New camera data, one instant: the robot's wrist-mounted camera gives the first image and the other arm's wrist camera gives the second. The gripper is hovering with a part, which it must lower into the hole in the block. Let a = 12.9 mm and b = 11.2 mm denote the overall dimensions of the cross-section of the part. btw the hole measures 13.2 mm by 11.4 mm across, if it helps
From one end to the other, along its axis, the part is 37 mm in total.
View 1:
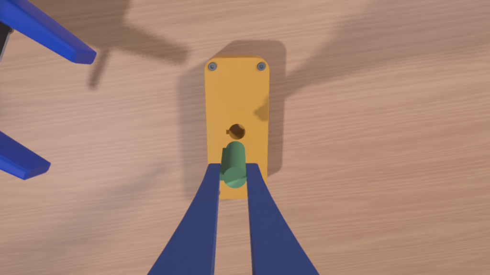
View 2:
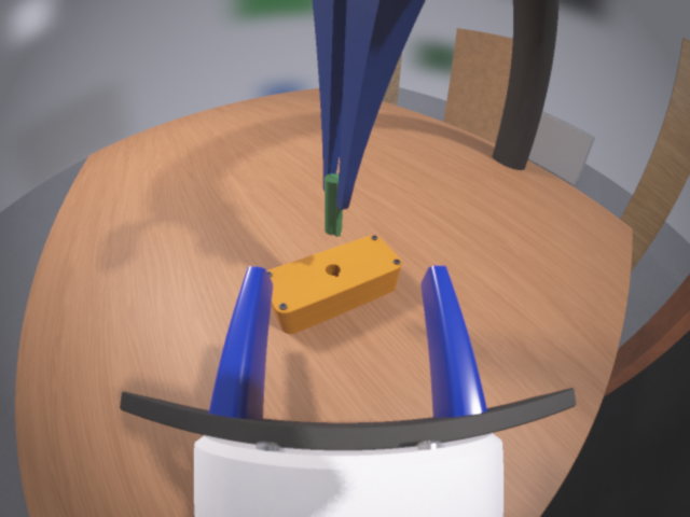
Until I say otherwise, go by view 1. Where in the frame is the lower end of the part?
(235, 150)

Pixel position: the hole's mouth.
(237, 131)

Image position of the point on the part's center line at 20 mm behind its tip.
(235, 163)

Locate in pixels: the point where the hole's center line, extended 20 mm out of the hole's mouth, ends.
(237, 141)

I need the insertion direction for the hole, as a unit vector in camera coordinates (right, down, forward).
[-0.03, -0.30, 0.95]

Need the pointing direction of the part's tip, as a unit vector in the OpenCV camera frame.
[-0.02, -0.32, 0.95]

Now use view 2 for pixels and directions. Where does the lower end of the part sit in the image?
(333, 230)

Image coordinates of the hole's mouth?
(333, 269)

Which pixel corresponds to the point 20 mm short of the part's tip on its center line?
(333, 203)

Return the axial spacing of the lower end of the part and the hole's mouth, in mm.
37.7 mm

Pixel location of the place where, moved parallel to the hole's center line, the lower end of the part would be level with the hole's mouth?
(333, 270)

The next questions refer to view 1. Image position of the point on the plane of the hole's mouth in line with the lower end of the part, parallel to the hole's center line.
(235, 131)

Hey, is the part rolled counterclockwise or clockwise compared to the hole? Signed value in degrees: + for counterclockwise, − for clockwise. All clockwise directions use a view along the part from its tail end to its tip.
-1

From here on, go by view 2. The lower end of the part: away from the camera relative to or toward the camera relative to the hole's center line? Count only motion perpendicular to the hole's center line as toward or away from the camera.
toward
